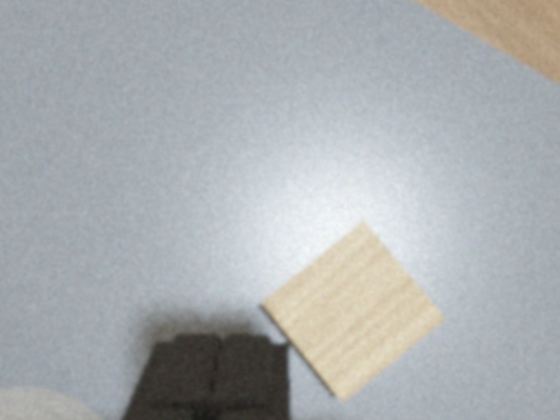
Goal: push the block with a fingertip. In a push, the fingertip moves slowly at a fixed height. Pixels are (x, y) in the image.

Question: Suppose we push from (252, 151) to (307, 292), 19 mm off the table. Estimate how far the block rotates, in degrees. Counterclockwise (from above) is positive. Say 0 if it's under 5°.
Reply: 21
